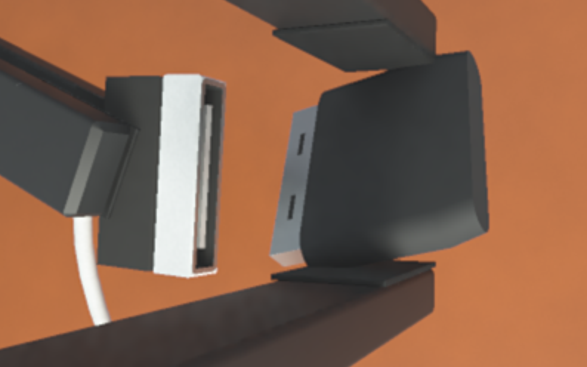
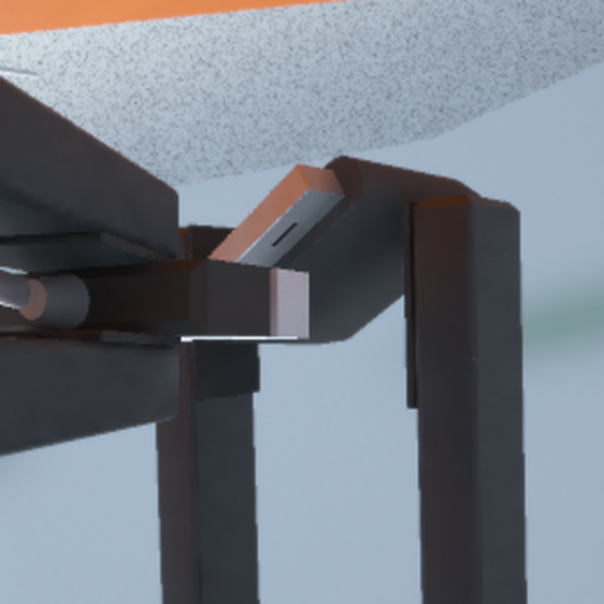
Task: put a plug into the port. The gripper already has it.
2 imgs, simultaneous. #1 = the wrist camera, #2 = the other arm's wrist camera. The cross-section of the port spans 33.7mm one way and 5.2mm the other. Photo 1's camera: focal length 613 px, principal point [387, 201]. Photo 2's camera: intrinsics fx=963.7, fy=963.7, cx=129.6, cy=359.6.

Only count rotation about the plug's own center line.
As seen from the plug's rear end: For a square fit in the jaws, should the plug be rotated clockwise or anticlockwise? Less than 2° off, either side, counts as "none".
anticlockwise
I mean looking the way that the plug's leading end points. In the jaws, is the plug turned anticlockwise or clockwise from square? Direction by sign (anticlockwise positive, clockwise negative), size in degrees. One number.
-31
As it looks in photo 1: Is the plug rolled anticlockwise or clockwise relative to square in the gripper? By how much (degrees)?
clockwise, 31°
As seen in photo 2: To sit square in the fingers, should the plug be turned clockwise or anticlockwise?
clockwise
